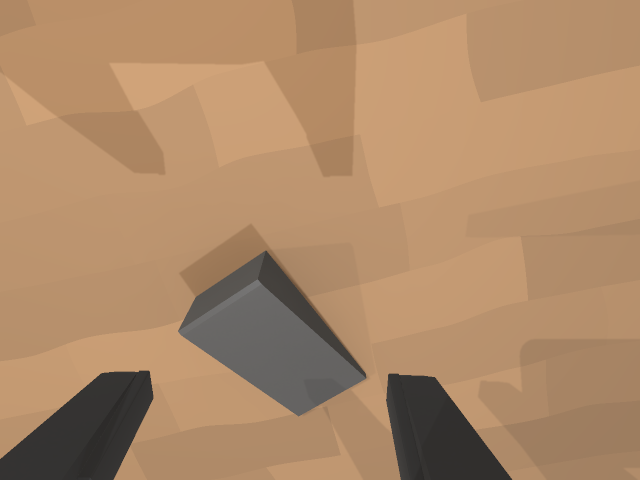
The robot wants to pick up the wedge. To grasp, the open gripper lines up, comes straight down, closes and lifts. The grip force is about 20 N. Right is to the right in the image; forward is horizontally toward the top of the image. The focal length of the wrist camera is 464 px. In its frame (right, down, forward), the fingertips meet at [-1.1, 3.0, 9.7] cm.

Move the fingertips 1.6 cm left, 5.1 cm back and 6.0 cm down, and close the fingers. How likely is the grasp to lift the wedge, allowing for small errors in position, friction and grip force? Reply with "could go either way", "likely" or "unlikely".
unlikely

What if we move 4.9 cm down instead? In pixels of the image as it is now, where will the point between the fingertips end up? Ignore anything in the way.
[286, 279]
